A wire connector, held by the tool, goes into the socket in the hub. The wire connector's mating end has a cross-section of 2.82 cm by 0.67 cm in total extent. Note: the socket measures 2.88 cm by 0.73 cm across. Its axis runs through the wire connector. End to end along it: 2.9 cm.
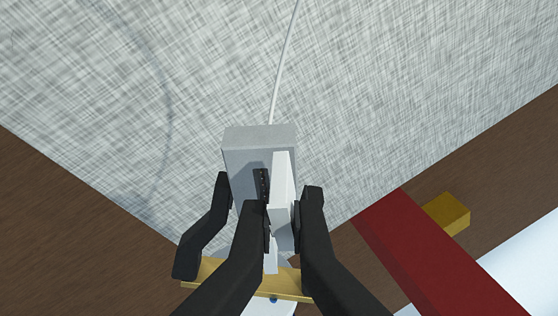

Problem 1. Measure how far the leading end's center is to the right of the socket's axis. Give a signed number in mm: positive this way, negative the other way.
9.8
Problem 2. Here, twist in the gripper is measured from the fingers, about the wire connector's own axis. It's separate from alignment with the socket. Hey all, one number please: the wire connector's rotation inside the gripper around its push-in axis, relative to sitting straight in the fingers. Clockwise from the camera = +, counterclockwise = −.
-8°
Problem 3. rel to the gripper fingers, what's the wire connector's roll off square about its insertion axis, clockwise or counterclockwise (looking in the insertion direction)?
counterclockwise
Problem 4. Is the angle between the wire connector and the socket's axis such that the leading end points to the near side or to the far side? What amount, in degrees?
5° to the near side
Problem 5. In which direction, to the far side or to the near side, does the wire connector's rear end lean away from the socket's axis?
far side
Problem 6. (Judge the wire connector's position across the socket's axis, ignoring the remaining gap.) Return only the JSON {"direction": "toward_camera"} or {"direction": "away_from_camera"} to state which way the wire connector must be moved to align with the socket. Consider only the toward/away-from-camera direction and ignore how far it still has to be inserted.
{"direction": "away_from_camera"}
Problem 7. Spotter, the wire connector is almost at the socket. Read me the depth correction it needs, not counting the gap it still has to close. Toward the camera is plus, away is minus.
-18.0 mm
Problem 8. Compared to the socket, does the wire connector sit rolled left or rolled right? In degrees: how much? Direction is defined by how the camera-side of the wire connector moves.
4° left
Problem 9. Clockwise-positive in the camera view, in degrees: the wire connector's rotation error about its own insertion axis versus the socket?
-4°
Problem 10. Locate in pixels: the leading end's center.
(284, 173)
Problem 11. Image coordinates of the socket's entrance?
(263, 189)
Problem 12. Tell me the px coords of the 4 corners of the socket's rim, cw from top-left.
(252, 168), (267, 168), (273, 208), (259, 209)
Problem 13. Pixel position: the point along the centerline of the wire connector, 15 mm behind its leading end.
(283, 201)
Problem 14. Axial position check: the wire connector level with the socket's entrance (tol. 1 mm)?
no
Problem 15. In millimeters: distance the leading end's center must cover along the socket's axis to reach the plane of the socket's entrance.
7.0 mm
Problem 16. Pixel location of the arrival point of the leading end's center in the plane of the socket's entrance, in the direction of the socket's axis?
(284, 163)
